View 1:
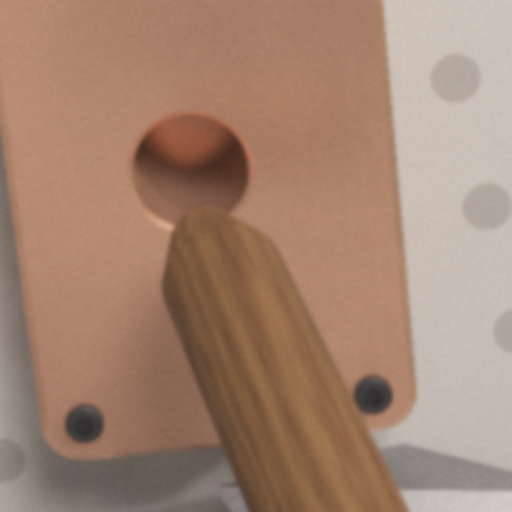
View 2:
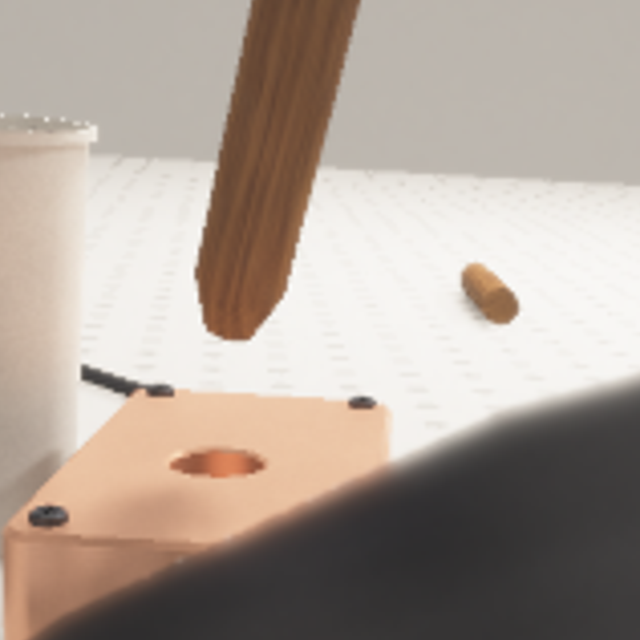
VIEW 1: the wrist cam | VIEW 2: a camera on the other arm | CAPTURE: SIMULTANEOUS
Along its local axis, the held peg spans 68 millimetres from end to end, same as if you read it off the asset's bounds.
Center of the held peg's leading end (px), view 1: [203, 235]
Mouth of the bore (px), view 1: [190, 172]
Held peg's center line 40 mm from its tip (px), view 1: [313, 481]
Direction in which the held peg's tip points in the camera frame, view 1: [-0.25, -0.49, 0.84]
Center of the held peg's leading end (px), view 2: [229, 328]
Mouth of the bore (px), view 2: [217, 461]
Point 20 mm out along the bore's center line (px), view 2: [220, 329]
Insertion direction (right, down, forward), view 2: [-0.07, 0.97, 0.24]
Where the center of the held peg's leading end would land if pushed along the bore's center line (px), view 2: [226, 464]
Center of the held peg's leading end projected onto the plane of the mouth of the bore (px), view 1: [204, 180]
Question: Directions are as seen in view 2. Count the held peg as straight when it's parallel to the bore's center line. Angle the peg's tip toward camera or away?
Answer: toward
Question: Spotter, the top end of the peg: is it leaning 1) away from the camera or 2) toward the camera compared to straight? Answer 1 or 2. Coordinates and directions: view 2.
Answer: 2
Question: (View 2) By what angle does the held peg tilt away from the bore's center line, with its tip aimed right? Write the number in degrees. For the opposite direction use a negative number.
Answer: -10
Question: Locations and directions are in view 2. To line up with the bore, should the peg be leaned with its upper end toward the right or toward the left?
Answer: Its upper end should be leaned toward the left.
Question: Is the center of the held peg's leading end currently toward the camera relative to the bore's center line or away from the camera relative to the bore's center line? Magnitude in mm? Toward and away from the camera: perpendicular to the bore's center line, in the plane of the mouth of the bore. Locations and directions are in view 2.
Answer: Toward, 1.3 mm
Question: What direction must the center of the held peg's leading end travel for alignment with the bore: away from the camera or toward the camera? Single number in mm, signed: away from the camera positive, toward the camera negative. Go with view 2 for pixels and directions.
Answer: 1.3
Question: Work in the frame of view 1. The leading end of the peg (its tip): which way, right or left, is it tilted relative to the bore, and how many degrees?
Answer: Left, 15°
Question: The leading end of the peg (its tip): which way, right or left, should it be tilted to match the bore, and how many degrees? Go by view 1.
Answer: Right, 15°
